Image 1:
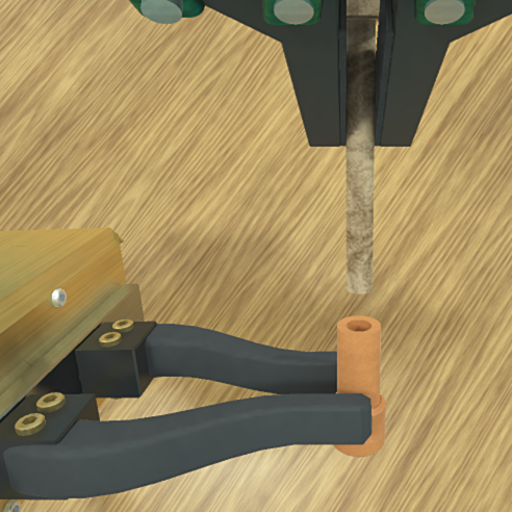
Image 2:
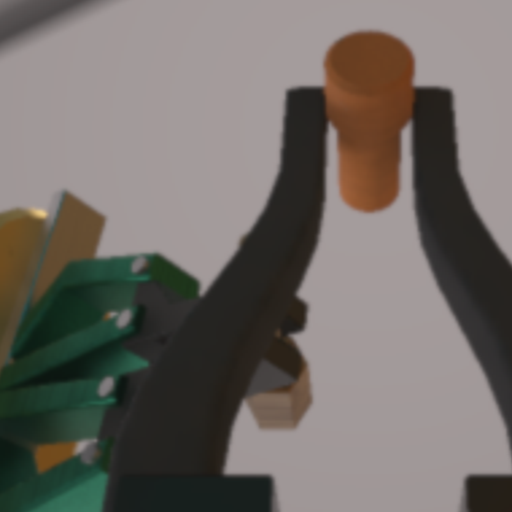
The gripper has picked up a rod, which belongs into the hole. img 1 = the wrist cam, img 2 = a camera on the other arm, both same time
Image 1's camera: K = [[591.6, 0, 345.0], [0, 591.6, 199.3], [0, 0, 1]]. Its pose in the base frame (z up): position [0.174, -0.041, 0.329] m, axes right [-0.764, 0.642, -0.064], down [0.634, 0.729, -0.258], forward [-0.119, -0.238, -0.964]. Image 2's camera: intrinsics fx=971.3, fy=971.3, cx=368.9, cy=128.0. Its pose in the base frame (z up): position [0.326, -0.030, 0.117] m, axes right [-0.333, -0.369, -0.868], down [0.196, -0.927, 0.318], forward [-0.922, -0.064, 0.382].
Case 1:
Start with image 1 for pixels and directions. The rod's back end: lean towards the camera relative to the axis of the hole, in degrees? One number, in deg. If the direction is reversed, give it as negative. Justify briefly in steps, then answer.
If it were straight, the rod would be seen about 67° from end-on
It's seen about 67° from end-on
Its back end leans 67 - 67 = 0°
Answer: 0
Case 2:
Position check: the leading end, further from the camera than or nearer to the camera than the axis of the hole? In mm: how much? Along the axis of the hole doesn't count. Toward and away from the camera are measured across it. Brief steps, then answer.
Image 1: leading end at [359, 288], hole at [358, 325]
Image 2: leading end at [252, 242], hole at [369, 187]
Let g be the gap along the axis, d the offset away from image 1's camera, and s the offset to the right in image 1
s ≈ 0.0 mm
In image 1 it looks 7.0 mm out along the axis: 0.89 g + 0.45 d = 7.0
In image 2 it looks -22.1 mm across the axis (right is positive): 1.0 d + 0.05 s = -22.1
Solving: g = 19.0 mm, d = -22.1 mm
Answer: nearer, 22.1 mm
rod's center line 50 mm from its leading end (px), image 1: [361, 20]
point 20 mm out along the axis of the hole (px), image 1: [359, 246]
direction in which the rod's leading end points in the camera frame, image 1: [0.00, 0.97, 0.26]
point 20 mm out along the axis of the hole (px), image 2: [369, 250]
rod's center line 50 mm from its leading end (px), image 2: [272, 363]
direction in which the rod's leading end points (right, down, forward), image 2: [0.00, -0.64, -0.77]
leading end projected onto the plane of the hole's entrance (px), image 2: [242, 182]
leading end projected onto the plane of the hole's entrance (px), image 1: [358, 375]
